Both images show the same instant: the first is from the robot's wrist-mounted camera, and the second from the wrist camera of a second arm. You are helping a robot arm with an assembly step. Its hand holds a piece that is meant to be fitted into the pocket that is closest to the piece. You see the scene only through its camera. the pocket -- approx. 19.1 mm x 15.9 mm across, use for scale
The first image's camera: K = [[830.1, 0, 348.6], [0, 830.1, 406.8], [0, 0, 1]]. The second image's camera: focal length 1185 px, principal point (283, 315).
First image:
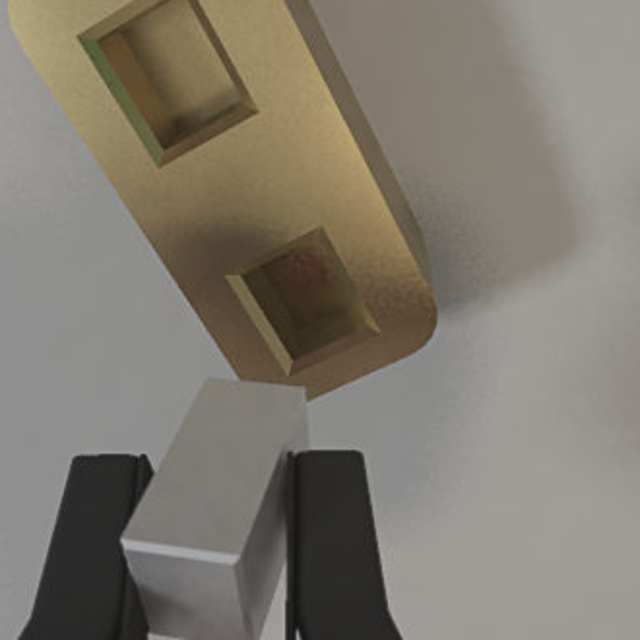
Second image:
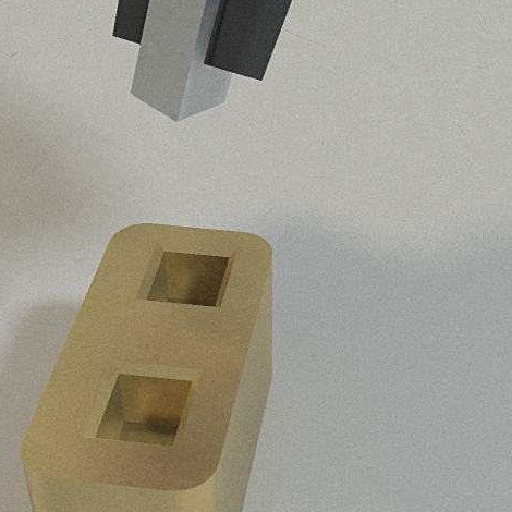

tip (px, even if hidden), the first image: (262, 426)
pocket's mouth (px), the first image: (304, 304)
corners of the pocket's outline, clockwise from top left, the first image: (238, 279), (317, 239), (367, 329), (291, 365)
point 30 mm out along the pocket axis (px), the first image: (289, 382)
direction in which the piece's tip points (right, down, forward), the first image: [0.20, -0.64, 0.75]
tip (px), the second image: (177, 100)
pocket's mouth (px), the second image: (188, 272)
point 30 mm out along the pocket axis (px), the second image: (181, 163)
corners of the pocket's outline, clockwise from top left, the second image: (163, 245), (229, 251), (214, 301), (145, 294)
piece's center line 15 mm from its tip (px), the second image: (193, 34)
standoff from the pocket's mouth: 47 mm
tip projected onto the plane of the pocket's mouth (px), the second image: (188, 280)
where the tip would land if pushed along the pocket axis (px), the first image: (292, 292)

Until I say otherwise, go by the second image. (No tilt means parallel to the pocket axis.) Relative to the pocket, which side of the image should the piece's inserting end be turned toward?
Right

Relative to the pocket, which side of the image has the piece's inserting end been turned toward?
Left

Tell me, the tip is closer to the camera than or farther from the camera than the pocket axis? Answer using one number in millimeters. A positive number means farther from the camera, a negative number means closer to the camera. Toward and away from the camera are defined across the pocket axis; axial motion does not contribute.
-3

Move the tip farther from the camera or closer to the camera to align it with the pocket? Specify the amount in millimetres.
3 mm farther

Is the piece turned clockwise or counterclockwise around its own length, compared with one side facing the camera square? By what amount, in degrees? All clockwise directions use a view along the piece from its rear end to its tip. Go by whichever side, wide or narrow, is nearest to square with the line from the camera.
33 degrees clockwise

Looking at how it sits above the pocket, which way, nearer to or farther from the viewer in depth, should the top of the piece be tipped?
Toward the viewer

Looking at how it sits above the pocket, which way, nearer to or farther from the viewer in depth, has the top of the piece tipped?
Away from the viewer

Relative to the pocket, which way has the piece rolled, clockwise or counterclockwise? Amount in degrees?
27 degrees clockwise

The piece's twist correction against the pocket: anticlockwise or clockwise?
The twist correction is anticlockwise.

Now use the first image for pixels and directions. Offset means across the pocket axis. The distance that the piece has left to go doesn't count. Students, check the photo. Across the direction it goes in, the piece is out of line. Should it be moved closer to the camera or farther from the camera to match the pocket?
Farther

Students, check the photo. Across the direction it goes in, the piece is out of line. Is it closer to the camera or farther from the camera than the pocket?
Closer

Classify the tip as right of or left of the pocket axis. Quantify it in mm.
2 mm left

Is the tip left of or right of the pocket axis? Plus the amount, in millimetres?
2 mm left
